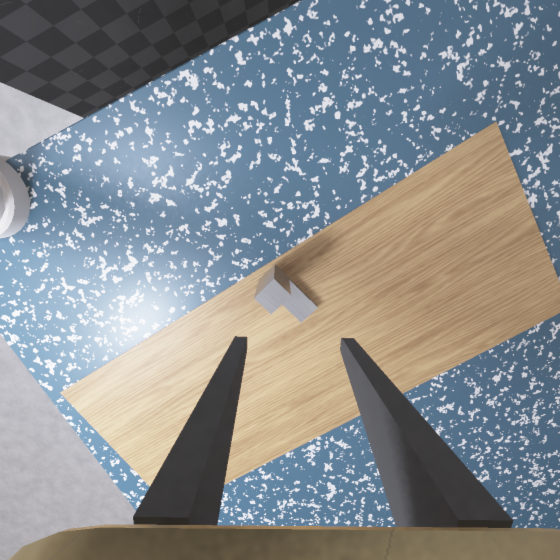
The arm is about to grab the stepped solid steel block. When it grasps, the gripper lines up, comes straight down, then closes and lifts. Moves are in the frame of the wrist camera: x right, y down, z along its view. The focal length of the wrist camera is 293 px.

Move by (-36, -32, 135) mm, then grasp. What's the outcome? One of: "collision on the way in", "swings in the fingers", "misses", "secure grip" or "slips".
collision on the way in

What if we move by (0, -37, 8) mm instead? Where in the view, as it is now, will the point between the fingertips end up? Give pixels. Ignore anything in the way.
(293, 279)

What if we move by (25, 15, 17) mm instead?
(332, 360)

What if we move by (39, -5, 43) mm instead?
(345, 324)

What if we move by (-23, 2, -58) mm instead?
(239, 381)
